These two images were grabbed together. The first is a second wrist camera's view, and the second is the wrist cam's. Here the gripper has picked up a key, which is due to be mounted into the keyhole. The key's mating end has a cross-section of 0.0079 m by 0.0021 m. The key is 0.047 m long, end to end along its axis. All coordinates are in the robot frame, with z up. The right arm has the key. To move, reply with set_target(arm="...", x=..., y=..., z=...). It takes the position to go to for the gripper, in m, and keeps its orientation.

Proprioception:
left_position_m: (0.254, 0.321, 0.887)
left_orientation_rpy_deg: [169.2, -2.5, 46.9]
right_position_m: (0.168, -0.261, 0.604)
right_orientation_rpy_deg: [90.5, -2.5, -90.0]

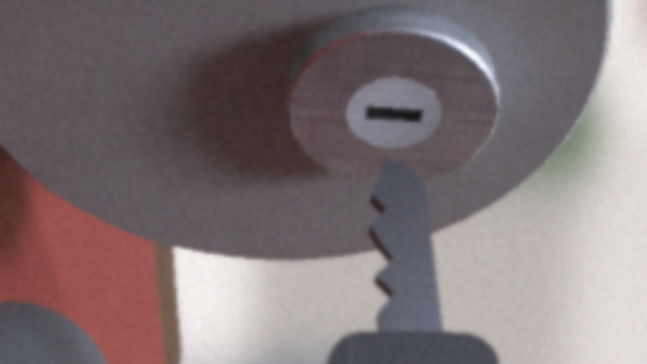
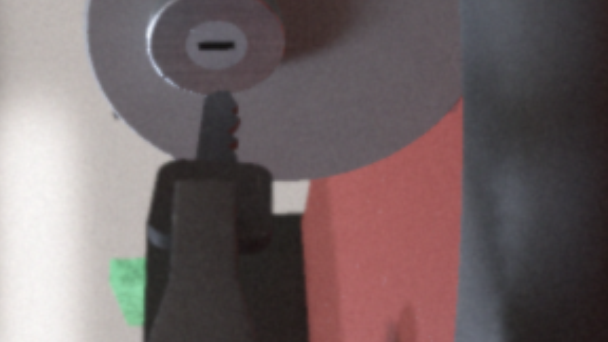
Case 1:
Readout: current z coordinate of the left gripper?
0.887 m
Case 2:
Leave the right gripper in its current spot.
set_target(arm="right", x=0.168, y=-0.261, z=0.604)
